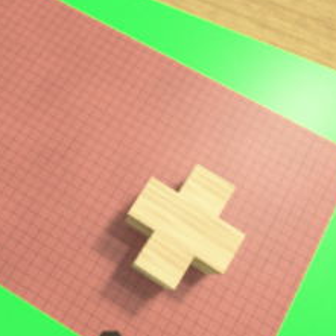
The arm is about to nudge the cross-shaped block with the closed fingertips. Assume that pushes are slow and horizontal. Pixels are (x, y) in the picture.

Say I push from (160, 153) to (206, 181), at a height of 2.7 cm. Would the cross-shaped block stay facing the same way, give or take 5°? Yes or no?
No
